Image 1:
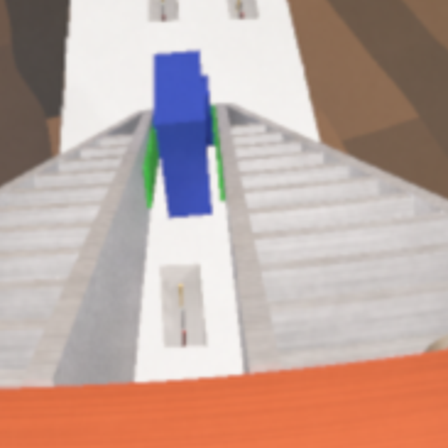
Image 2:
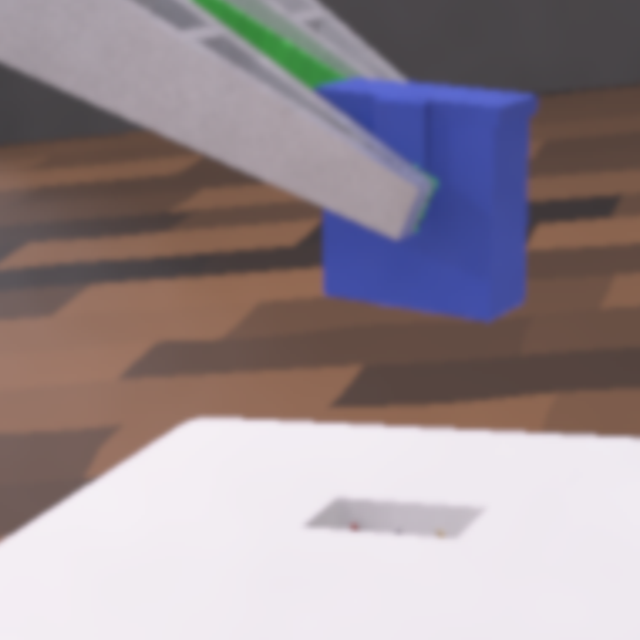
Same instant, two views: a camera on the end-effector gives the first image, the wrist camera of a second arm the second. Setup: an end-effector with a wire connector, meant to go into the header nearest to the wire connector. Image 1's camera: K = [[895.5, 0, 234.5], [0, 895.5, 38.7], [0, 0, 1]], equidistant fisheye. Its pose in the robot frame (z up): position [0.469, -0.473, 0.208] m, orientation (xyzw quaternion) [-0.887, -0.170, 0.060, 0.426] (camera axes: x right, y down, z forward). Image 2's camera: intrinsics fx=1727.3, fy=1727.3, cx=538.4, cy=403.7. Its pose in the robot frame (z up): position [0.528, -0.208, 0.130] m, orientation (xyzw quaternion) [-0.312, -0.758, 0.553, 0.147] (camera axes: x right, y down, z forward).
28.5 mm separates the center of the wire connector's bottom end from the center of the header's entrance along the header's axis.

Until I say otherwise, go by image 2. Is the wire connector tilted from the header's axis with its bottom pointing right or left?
left

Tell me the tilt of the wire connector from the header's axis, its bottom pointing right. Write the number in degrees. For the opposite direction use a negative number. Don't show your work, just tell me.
-9

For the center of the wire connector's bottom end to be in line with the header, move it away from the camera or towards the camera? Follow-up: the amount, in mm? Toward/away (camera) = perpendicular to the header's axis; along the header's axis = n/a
7 mm away

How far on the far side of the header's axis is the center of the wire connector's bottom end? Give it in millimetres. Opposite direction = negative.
-7
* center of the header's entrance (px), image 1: (182, 304)
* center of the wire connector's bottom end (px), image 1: (188, 181)
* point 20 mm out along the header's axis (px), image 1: (181, 248)
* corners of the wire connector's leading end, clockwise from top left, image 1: (166, 149), (207, 146), (213, 216), (168, 219)
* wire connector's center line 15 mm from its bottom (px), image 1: (182, 121)
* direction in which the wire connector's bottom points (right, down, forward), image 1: [0.05, 0.84, 0.53]
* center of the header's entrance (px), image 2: (394, 517)
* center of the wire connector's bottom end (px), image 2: (424, 300)
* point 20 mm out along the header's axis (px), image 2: (368, 363)
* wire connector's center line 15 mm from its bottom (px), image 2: (424, 168)
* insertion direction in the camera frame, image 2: [0.12, 0.93, 0.35]
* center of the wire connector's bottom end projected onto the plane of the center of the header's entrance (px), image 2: (459, 529)
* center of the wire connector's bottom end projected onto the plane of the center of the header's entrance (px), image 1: (188, 267)
